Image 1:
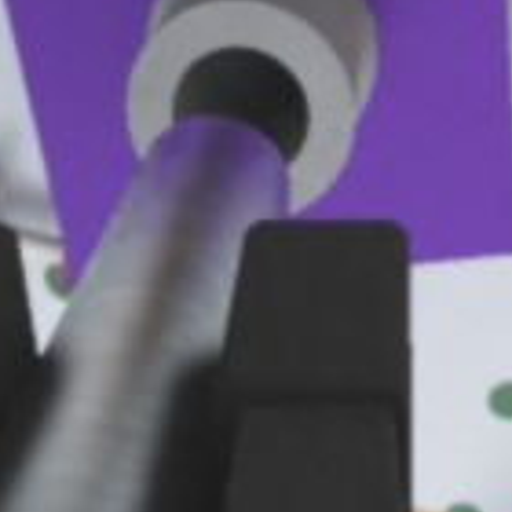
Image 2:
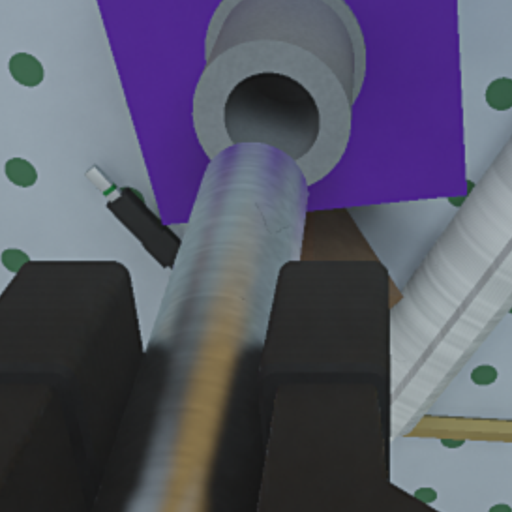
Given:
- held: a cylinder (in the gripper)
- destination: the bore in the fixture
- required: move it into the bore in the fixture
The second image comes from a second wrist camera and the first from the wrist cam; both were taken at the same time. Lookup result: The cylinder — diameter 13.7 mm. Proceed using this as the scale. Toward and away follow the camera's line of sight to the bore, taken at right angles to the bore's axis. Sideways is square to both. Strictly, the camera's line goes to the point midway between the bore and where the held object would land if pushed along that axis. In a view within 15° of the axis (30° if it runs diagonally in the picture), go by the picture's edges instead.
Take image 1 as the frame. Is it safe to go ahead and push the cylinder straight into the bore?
Yes. It's lined up and straight, so push it straight in.

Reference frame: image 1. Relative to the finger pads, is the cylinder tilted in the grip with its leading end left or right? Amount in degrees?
0°
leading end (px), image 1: (214, 190)
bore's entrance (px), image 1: (240, 115)
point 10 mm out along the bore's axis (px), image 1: (230, 145)
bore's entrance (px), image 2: (272, 120)
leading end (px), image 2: (255, 191)
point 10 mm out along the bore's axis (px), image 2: (265, 148)
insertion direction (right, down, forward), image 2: [0.00, -0.64, 0.77]
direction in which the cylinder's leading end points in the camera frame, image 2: [0.00, -0.64, 0.77]
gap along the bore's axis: 23.0 mm
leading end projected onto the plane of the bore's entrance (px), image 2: (272, 120)
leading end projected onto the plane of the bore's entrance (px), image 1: (240, 115)
